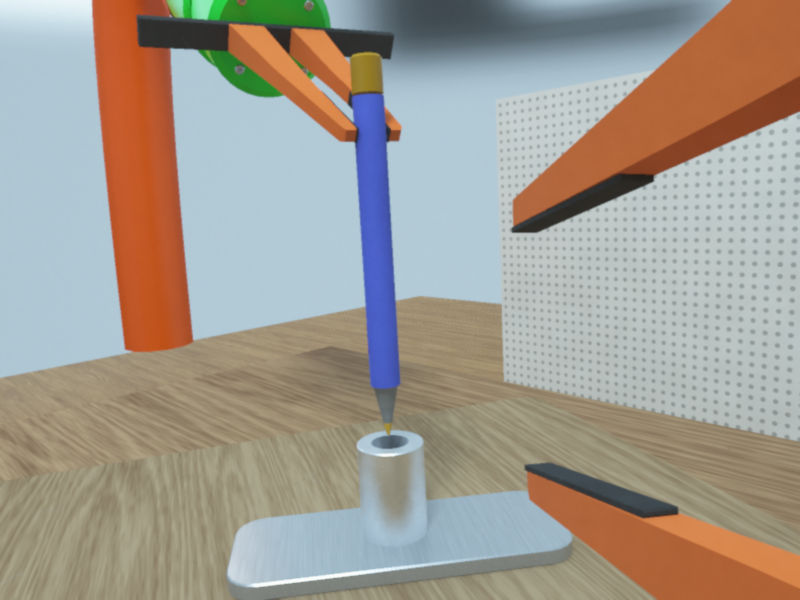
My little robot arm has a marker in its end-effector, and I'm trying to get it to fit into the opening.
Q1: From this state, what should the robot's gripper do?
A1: It's lined up and straight, so push it straight in.
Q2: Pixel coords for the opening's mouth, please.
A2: (390, 441)
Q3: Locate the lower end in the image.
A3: (388, 434)
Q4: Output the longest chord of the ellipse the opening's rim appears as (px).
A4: 38 px
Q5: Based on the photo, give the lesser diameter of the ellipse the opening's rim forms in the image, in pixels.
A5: 14 px
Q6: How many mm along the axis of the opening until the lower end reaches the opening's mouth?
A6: 2.8 mm
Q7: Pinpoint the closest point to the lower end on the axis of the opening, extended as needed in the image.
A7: (389, 435)
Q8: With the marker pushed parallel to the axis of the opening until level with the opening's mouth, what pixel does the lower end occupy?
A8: (388, 441)
